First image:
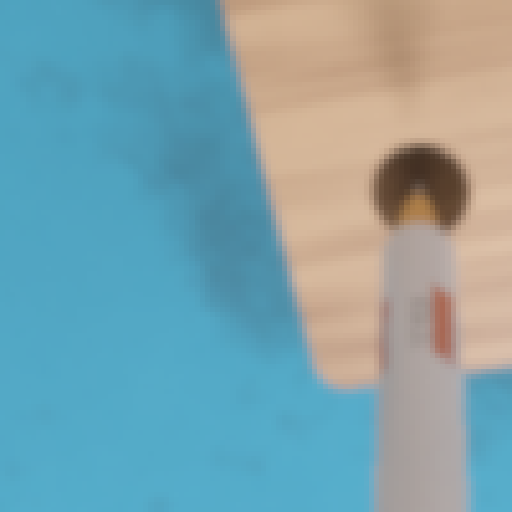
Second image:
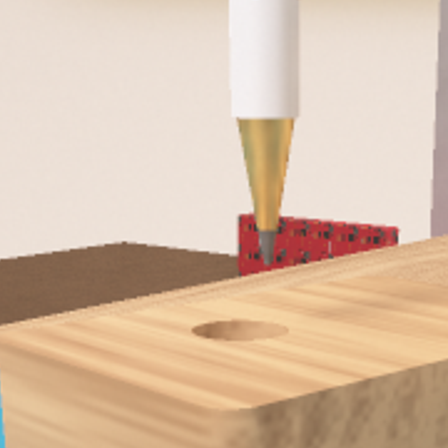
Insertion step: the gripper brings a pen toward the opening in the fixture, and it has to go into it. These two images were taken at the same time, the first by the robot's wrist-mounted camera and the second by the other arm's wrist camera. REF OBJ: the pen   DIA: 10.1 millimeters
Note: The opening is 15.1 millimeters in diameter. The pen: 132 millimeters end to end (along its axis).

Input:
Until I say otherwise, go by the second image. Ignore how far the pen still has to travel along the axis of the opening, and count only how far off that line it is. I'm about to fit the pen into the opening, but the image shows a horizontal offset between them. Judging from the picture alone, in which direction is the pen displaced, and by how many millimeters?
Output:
Right, 4.4 mm.
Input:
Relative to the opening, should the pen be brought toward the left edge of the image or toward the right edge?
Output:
It should be brought toward the left edge.
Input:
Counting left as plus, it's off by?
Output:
-4.4 mm
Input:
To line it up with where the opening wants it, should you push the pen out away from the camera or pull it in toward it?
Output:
Pull in
